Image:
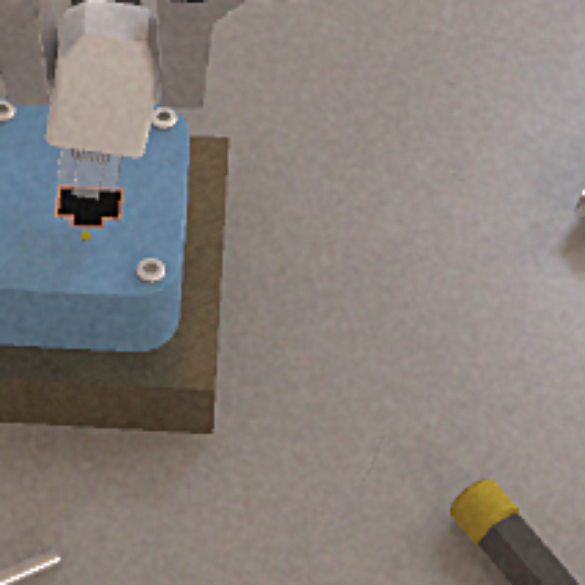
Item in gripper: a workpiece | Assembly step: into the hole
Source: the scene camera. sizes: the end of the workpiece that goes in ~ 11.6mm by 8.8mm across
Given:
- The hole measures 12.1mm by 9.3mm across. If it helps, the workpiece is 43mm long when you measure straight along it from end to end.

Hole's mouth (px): (89, 202)
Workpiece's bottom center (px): (87, 175)
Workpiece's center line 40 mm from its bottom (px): (114, 31)
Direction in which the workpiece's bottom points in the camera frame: [-0.12, 0.55, 0.83]
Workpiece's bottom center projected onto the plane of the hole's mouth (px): (89, 206)
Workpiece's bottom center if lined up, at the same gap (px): (87, 172)
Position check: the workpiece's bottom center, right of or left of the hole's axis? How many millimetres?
0 mm
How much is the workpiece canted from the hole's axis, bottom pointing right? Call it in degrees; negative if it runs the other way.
-9
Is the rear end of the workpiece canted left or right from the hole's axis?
Right
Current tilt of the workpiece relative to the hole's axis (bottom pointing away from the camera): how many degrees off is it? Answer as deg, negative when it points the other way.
2
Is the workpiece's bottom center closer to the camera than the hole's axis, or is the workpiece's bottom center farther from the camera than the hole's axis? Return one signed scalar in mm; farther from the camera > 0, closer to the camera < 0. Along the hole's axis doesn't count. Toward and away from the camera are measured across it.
-1
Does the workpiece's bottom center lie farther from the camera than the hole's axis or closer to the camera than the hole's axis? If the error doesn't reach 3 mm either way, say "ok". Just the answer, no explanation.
ok
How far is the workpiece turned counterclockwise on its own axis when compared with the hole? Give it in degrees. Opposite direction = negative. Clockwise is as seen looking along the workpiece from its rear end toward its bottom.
0
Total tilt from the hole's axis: 9 degrees
